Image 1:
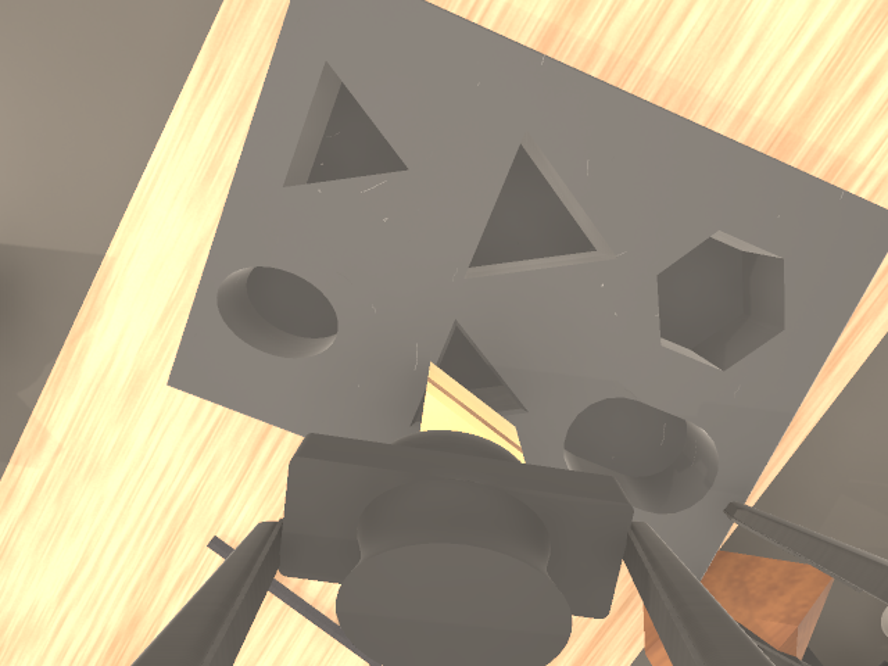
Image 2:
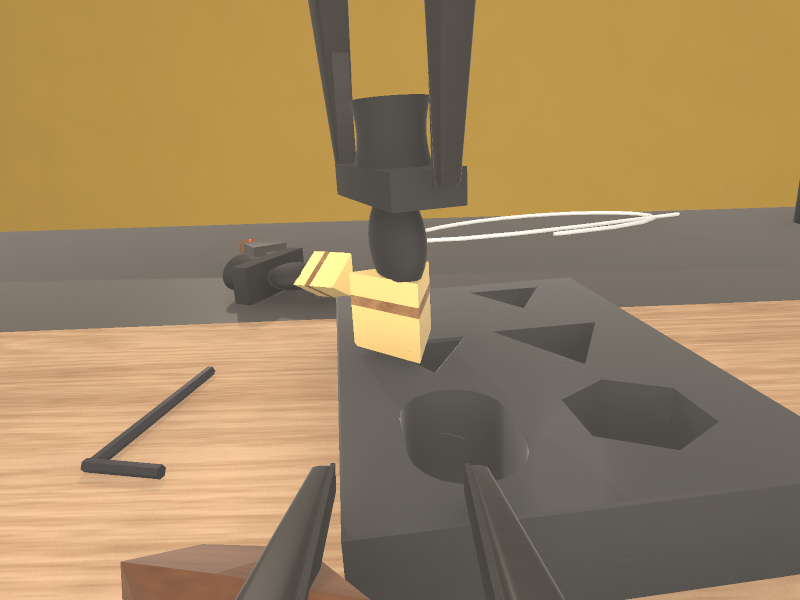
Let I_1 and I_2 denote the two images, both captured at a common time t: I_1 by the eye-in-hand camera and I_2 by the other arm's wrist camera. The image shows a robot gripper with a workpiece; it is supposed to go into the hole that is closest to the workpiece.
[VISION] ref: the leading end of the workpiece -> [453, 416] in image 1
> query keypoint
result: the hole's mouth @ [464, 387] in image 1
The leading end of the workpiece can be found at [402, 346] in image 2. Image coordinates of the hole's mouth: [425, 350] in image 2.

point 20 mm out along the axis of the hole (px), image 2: [423, 294]
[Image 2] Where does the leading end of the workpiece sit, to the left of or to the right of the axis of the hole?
left
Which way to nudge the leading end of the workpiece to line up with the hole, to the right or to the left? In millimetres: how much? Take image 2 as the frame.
right, 7.9 mm
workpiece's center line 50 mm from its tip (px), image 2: [394, 197]
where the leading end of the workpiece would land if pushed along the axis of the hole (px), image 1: [453, 413]
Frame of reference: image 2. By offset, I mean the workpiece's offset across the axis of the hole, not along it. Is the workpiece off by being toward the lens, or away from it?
Toward the lens, 1.1 mm.
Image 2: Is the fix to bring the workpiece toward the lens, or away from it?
Away from the lens, 1.1 mm.
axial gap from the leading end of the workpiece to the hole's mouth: 2.1 mm
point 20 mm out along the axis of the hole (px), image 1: [466, 413]
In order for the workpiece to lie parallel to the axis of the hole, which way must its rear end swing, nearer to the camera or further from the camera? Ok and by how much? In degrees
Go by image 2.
0°
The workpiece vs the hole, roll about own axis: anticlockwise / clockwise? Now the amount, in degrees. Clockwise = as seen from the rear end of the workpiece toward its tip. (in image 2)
anticlockwise, 14°
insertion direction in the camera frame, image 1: [0.00, -0.22, 0.97]
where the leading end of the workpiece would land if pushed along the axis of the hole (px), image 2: [402, 352]
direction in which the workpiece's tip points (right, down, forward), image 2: [0.05, 0.95, 0.30]
